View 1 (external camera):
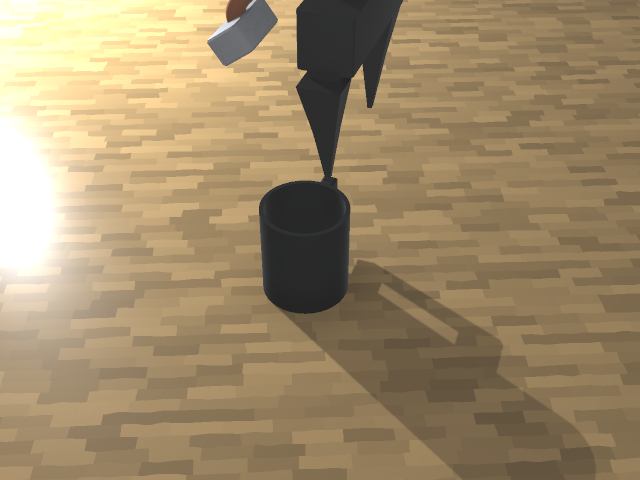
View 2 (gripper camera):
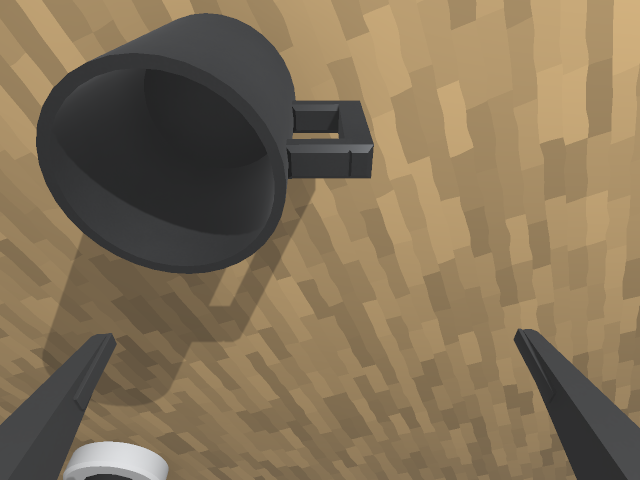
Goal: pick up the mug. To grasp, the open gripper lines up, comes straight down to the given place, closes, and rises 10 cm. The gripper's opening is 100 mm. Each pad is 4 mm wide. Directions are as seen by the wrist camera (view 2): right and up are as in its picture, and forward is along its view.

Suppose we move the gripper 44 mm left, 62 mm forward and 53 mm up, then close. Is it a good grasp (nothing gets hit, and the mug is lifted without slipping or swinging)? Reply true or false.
true

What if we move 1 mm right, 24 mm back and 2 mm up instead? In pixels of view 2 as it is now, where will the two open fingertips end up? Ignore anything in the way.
(55, 356) and (583, 350)

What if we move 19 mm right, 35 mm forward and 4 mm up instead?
(226, 299) and (521, 296)

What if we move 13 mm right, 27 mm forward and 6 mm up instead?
(198, 297) and (513, 294)

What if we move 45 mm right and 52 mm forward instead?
(303, 304) and (565, 301)

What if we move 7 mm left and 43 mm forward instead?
(157, 308) and (436, 305)

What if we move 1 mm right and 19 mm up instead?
(119, 263) and (519, 259)

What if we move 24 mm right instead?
(212, 338) and (611, 333)
